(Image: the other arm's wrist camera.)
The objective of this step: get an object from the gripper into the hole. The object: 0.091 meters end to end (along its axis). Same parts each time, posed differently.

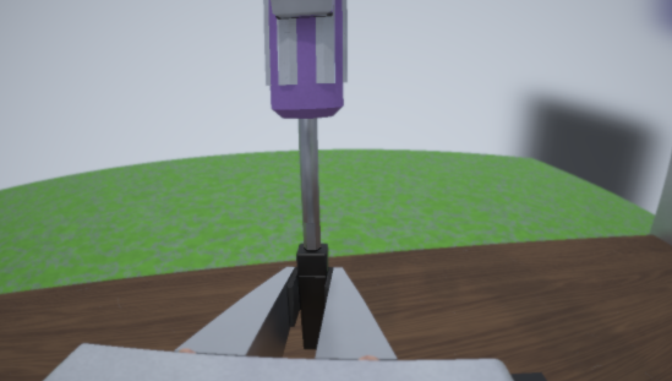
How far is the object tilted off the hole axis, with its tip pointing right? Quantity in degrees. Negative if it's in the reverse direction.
0

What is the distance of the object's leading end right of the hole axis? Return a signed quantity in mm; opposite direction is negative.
0.0

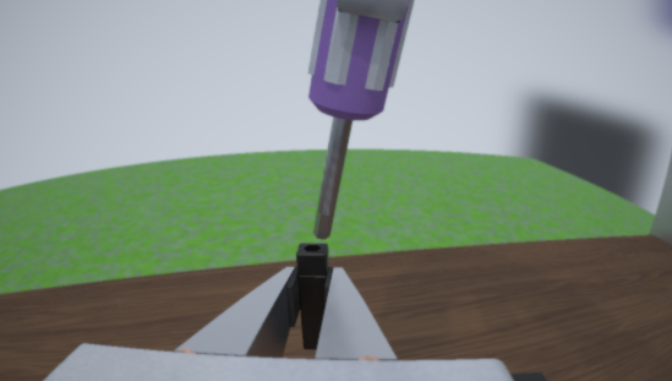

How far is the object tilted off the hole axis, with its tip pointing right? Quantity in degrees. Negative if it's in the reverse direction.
-10

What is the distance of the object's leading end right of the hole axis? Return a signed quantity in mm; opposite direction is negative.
3.2

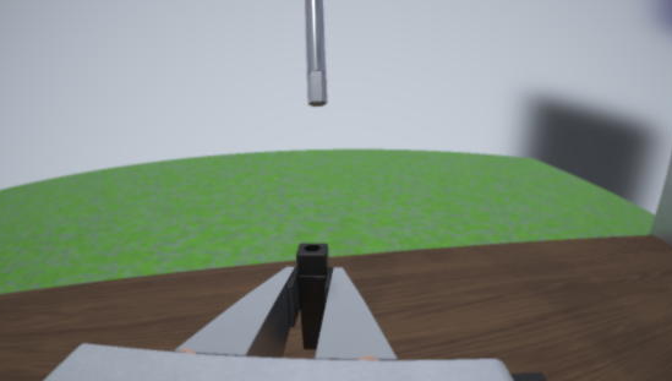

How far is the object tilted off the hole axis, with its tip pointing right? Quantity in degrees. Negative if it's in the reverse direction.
1

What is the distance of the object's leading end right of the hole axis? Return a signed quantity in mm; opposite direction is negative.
3.1

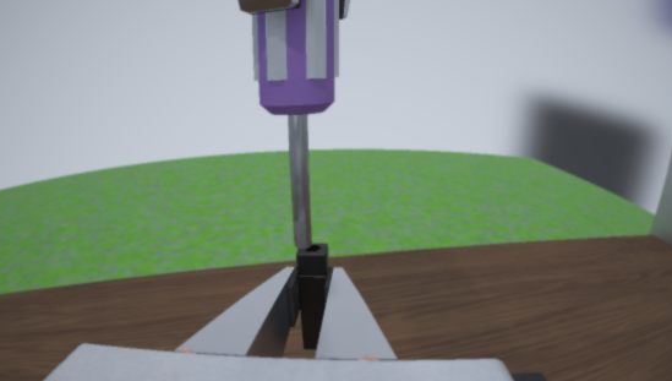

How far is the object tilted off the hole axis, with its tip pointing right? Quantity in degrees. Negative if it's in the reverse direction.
0

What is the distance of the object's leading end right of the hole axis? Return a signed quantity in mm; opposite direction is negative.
-3.1

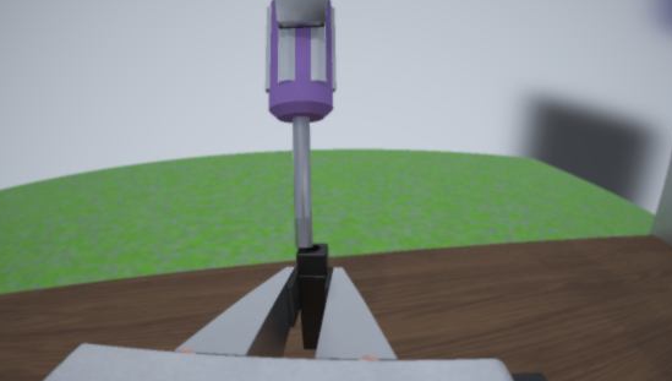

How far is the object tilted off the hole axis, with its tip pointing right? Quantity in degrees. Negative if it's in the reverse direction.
-1

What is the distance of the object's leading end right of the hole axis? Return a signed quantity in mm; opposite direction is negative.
-2.8

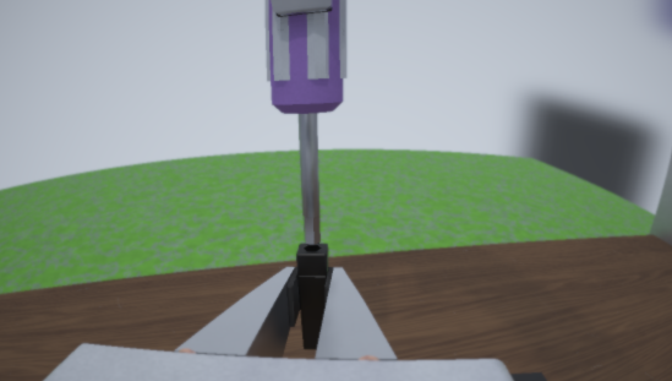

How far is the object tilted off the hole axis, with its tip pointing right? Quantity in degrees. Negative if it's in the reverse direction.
0

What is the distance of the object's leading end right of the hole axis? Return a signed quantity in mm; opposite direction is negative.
0.1
